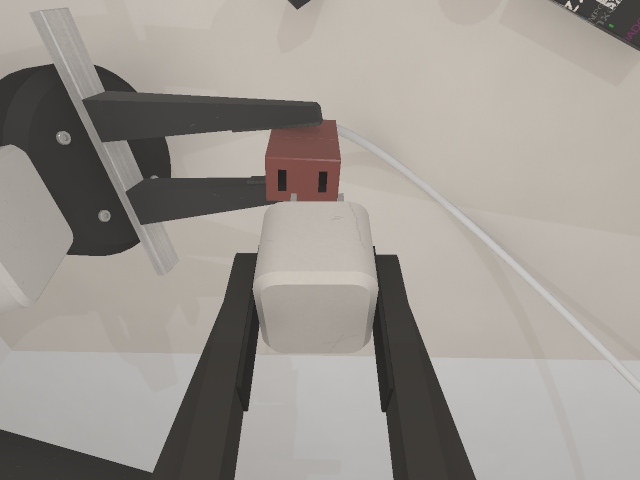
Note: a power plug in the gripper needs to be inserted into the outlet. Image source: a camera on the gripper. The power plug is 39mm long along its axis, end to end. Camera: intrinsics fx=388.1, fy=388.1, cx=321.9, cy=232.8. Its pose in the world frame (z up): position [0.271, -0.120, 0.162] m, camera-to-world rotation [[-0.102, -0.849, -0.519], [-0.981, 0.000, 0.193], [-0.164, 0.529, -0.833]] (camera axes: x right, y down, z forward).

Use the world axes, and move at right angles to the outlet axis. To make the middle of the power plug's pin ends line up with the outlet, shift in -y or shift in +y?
+y
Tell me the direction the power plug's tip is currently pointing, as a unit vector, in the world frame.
[0.21, 0.14, -0.97]
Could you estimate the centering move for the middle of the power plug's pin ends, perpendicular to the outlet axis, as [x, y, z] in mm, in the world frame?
[-1.6, 4.8, 0.7]
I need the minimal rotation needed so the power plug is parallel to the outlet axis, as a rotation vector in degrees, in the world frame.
[2, 8, 2]
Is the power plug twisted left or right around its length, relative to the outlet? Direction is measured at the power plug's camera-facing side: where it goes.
left
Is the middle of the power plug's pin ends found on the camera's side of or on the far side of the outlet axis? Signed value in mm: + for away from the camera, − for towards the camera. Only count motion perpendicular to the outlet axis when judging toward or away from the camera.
-2
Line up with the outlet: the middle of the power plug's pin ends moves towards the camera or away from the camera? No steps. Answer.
away
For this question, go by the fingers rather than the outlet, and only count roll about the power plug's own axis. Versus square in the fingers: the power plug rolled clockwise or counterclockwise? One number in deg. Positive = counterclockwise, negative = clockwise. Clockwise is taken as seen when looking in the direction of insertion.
+1
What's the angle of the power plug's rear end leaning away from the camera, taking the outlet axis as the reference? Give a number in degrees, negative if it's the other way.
+8
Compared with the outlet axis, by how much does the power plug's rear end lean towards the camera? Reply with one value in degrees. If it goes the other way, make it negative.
-8
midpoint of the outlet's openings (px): (302, 181)
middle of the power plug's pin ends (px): (317, 201)
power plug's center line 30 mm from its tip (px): (316, 287)
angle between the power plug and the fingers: 0°
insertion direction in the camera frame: [-0.02, -0.58, 0.82]
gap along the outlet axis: 16 mm
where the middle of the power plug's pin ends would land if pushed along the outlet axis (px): (317, 175)
